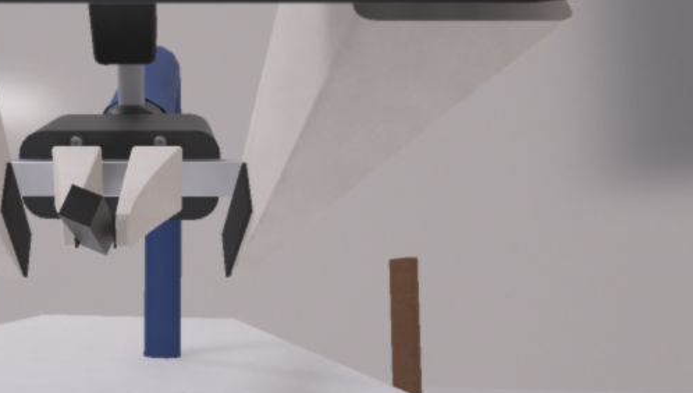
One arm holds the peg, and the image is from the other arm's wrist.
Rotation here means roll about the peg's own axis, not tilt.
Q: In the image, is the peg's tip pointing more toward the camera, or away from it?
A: toward
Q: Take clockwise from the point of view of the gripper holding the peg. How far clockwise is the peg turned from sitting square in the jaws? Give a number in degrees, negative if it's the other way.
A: -22.0
